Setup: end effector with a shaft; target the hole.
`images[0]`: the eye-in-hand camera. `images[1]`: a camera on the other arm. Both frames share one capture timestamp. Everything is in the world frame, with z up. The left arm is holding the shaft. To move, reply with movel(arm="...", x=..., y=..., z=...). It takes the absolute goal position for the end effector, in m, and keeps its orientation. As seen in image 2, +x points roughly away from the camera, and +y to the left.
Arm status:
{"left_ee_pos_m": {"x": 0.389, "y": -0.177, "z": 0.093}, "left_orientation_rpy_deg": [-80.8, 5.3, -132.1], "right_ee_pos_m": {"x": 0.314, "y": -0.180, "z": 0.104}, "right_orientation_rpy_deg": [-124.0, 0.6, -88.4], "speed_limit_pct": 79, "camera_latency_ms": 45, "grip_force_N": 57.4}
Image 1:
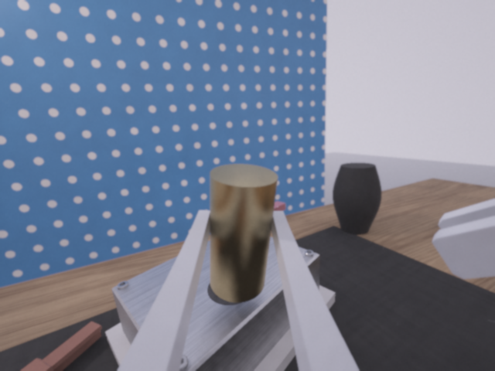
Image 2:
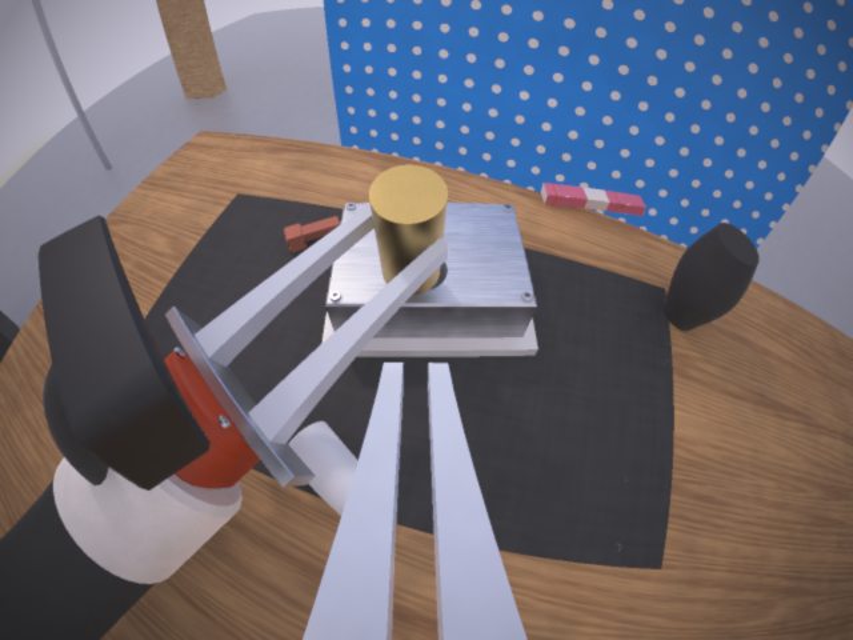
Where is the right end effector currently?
{"x": 0.314, "y": -0.180, "z": 0.104}
